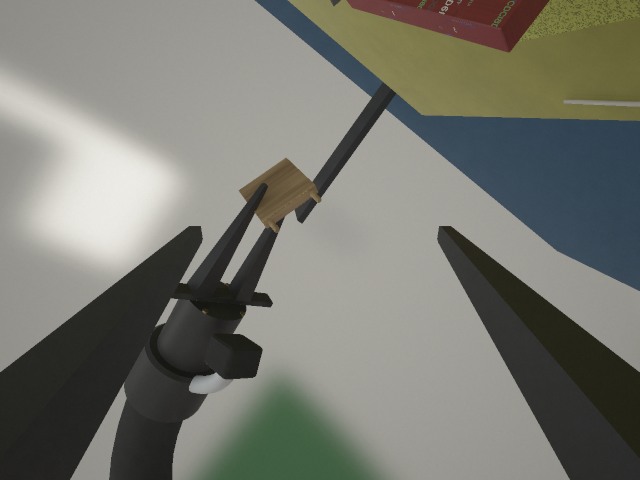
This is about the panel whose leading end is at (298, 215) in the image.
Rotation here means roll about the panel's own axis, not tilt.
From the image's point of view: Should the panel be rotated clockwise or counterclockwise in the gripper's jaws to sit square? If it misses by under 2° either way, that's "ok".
Counterclockwise
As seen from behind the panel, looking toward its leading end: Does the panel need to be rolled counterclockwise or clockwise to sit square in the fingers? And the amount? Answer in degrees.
Clockwise, 32°
